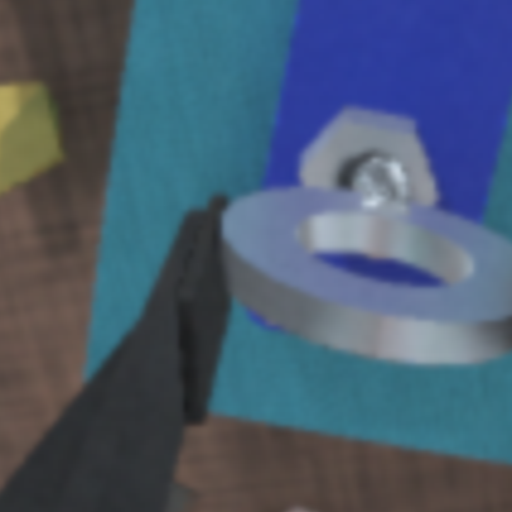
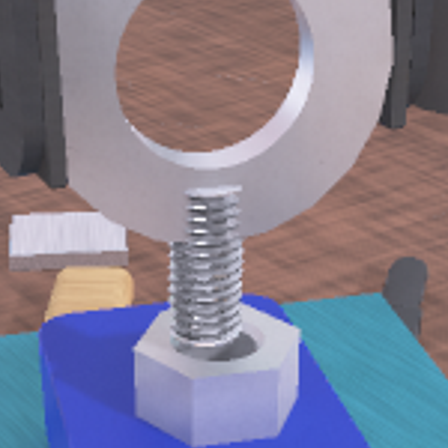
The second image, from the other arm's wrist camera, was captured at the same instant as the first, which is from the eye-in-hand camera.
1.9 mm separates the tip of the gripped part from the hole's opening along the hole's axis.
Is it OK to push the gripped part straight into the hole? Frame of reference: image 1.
No. Shift the gripped part 2.3 mm left and 0.5 mm to the far side. Then guide it straight in.
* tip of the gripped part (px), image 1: (382, 185)
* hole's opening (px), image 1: (368, 186)
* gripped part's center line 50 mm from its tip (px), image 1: (379, 307)
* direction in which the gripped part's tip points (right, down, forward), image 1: [0.03, -0.33, 0.94]
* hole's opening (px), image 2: (217, 338)
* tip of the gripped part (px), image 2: (204, 332)
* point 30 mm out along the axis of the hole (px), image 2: (217, 126)
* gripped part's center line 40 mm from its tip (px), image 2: (210, 33)
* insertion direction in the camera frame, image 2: [0.02, 0.83, 0.56]
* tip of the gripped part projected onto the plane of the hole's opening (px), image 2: (204, 344)
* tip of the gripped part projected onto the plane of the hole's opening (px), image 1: (382, 182)
